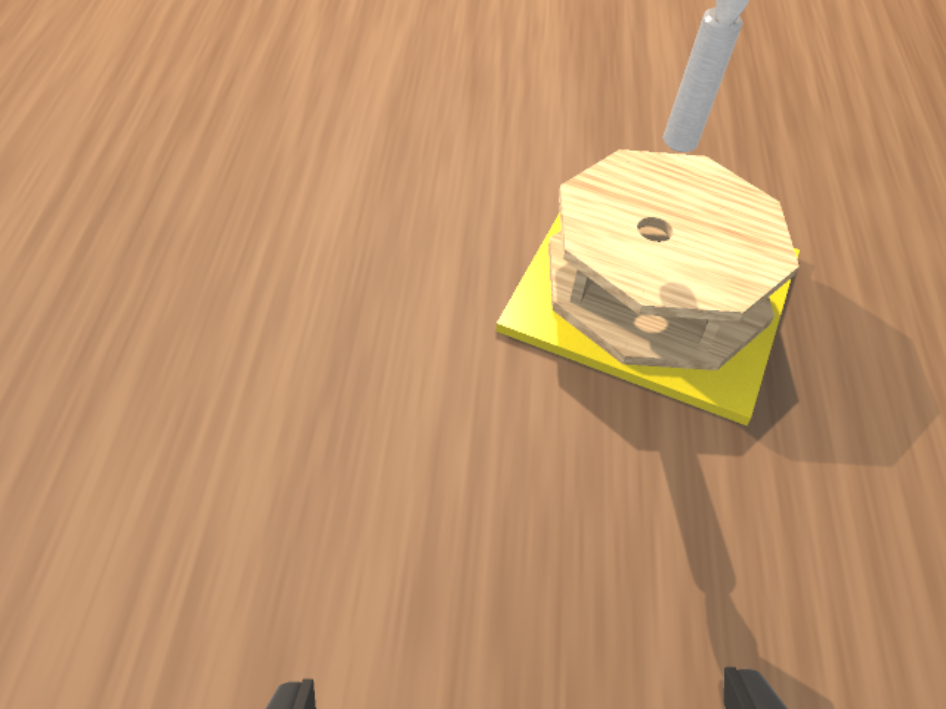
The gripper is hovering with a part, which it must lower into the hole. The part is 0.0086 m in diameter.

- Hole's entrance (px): [655, 229]
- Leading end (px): [679, 143]
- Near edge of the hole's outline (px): [651, 240]
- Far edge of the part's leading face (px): [682, 135]
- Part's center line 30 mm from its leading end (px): [717, 35]
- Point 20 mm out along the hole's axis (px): [674, 169]

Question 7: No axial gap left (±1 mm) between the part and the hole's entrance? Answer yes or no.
No
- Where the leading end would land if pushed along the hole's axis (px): [654, 223]

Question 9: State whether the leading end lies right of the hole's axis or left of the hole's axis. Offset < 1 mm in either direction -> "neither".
neither

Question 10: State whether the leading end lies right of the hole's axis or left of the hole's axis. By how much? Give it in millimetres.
Left, 1 mm

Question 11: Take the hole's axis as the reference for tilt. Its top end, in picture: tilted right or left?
right

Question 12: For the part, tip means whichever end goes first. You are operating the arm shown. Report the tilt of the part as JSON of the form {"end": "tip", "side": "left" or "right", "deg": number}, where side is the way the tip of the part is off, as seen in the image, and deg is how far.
{"end": "tip", "side": "left", "deg": 2}

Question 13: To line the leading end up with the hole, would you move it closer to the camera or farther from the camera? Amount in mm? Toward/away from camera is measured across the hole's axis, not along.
Closer, 2 mm

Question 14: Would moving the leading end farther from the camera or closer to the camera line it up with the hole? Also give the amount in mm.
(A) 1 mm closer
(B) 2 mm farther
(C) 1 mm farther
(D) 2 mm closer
D
